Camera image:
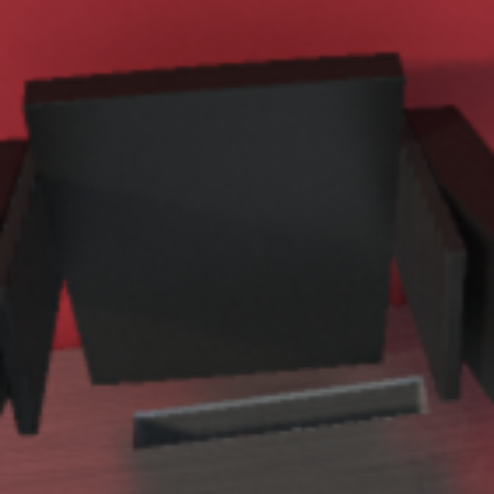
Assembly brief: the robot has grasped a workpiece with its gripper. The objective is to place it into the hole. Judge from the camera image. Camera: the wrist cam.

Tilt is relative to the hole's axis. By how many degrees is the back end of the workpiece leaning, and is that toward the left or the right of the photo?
4°, toward the right.
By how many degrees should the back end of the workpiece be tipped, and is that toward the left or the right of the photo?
4°, toward the left.
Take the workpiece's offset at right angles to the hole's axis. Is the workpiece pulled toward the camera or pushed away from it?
pushed
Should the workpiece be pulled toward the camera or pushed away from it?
pulled
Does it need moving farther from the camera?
No.
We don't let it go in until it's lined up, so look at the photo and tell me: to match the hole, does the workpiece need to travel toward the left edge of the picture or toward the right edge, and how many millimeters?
Toward the right edge, 5 mm
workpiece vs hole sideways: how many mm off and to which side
5 mm, left
